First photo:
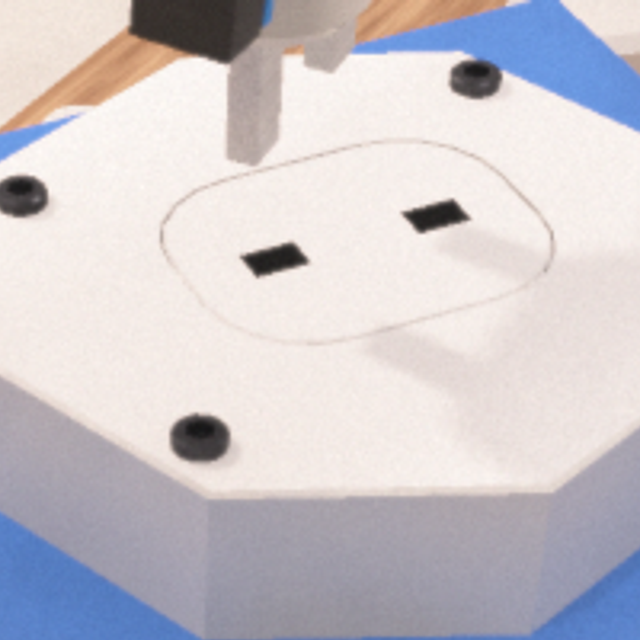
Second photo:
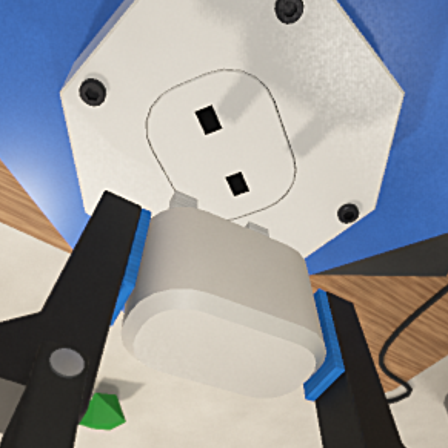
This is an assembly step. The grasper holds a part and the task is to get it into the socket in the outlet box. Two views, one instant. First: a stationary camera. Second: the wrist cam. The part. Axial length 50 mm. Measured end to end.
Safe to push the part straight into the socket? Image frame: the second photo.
No. Roll the part 40 deg clockwise, as seen from its tail end. Move the part 2.0 mm right and 8.6 mm towards the camera. Then guide it straight in.
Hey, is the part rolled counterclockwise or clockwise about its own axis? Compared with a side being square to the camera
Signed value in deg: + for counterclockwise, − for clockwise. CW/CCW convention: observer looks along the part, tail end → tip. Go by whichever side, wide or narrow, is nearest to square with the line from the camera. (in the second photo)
-30
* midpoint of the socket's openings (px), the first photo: (356, 237)
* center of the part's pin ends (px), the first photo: (291, 105)
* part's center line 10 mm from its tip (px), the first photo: (295, 28)
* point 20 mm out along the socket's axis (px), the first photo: (367, 92)
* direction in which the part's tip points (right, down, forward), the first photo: [0.03, 0.68, 0.73]
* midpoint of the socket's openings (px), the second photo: (223, 153)
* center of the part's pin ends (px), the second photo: (220, 214)
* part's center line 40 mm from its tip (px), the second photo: (225, 323)
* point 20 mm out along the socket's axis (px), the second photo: (226, 192)
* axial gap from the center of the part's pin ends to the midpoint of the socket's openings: 17.5 mm
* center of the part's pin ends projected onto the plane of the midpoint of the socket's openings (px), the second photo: (218, 180)
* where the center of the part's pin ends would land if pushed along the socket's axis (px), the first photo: (284, 232)
